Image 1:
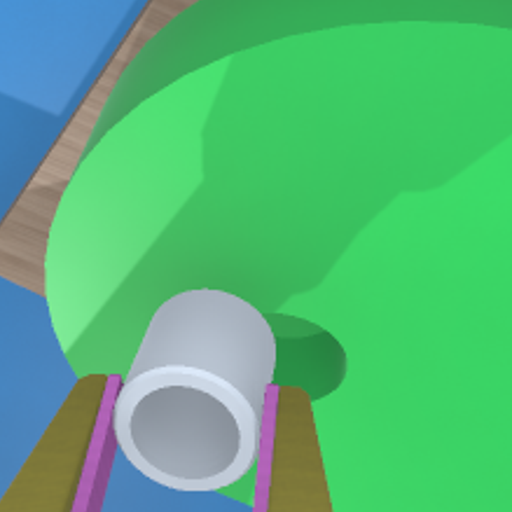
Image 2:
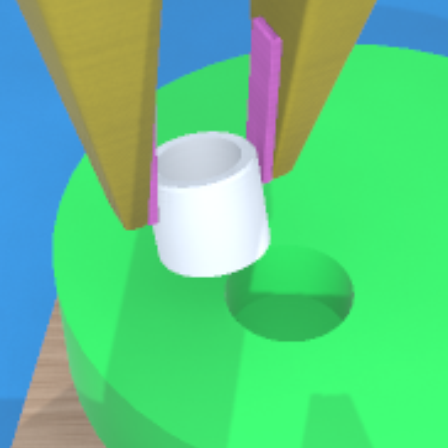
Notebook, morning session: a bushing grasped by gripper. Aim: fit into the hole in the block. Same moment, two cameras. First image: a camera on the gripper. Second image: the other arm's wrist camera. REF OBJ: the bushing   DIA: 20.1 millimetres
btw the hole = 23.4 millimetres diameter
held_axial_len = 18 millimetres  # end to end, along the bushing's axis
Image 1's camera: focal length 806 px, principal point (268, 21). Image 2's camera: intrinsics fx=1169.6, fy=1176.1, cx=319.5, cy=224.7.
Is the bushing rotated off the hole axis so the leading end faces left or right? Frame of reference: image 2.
Right

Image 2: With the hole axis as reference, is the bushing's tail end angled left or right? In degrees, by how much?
8 degrees left

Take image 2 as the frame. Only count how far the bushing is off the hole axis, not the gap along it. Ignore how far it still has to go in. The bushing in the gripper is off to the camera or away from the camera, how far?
Away from the camera, 5 mm.

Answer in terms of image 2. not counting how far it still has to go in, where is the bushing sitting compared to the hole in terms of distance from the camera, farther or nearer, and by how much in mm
farther, 5 mm

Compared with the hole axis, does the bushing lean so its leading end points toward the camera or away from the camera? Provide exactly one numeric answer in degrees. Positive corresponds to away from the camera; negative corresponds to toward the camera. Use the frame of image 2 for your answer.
-12

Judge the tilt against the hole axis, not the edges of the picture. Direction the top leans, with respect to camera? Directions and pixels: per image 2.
Away from the camera.
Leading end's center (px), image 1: (211, 346)
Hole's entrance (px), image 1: (276, 360)
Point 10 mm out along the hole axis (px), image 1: (270, 416)
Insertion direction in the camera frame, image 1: [0.10, -0.51, 0.86]
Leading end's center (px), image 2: (214, 244)
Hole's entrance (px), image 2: (289, 291)
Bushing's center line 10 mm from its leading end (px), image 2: (205, 196)
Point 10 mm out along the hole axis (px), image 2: (291, 253)
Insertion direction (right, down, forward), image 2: [-0.05, 0.71, 0.70]
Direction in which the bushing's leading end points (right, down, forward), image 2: [0.11, 0.84, 0.54]
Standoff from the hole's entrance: 7 mm
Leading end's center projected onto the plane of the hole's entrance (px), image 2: (215, 269)
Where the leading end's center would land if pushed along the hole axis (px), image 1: (217, 311)
